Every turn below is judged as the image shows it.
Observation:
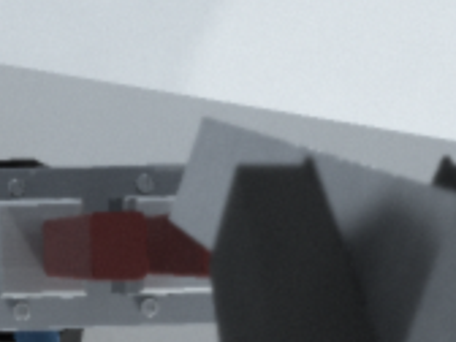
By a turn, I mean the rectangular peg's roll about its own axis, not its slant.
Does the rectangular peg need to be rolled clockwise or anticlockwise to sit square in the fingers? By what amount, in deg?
17° anticlockwise
